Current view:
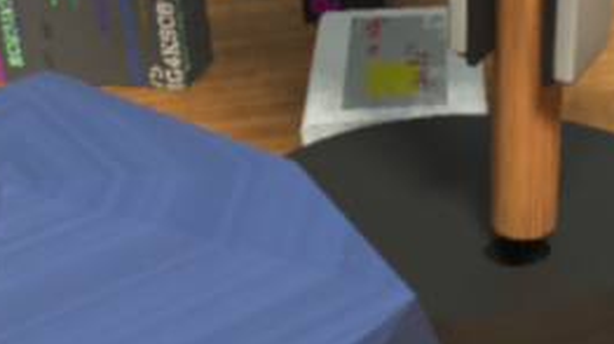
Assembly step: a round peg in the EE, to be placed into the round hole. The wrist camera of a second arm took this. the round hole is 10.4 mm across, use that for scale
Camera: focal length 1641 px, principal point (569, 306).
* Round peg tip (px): (522, 219)
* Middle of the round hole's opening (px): (517, 250)
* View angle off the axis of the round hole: 63 deg
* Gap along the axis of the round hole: 3.5 mm
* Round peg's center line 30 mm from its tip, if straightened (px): (516, 32)
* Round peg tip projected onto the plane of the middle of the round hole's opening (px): (523, 240)
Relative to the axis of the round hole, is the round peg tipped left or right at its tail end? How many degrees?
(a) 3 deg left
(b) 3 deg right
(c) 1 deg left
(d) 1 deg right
b
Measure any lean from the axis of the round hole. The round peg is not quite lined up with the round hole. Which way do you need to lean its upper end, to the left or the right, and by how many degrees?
To the left, 3°
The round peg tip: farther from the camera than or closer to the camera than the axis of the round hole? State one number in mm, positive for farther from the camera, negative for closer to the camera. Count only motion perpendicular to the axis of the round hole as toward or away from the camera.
3.3
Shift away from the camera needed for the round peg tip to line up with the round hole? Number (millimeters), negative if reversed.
-3.3
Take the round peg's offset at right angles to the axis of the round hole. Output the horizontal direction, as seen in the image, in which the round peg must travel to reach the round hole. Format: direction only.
left
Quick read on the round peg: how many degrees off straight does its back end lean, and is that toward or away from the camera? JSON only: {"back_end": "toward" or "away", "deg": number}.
{"back_end": "toward", "deg": 9}
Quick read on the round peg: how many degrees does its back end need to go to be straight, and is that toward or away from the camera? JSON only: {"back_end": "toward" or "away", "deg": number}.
{"back_end": "away", "deg": 9}
